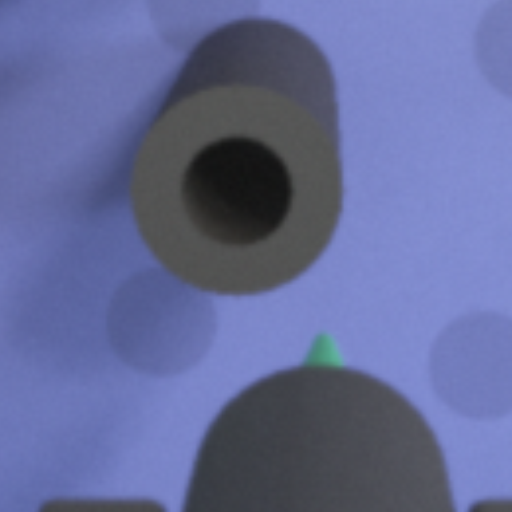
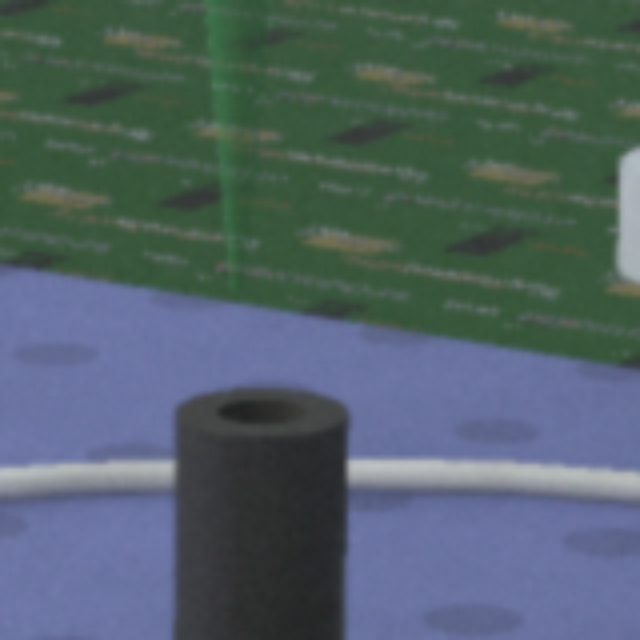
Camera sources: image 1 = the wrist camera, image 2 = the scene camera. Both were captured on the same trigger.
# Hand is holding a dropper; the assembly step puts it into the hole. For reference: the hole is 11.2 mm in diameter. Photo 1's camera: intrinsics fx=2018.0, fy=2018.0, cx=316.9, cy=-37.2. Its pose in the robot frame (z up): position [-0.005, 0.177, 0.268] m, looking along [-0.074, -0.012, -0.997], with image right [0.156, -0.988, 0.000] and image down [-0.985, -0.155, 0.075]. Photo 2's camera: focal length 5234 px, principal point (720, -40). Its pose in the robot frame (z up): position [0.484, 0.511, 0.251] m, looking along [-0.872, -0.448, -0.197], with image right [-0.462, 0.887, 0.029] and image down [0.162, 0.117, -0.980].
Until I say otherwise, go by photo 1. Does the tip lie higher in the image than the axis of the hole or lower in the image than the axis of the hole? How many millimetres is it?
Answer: 12.4 mm lower
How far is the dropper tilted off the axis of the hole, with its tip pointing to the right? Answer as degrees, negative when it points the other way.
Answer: 0
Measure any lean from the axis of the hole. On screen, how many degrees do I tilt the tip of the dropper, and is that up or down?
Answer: 3°, up
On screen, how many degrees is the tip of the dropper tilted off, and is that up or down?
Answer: 3°, down
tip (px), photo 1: (323, 343)
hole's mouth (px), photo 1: (237, 191)
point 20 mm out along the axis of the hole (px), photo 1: (228, 232)
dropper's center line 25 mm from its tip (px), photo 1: (321, 406)
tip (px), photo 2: (239, 287)
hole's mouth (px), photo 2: (262, 411)
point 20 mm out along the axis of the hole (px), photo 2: (264, 254)
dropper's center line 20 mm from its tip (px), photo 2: (238, 134)
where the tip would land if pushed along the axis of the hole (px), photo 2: (238, 378)
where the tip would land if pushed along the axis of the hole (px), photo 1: (323, 312)
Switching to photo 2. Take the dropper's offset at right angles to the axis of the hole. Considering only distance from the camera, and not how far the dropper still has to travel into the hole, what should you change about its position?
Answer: Move it closer to the camera
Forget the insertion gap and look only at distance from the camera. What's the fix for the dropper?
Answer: Move it toward the camera.
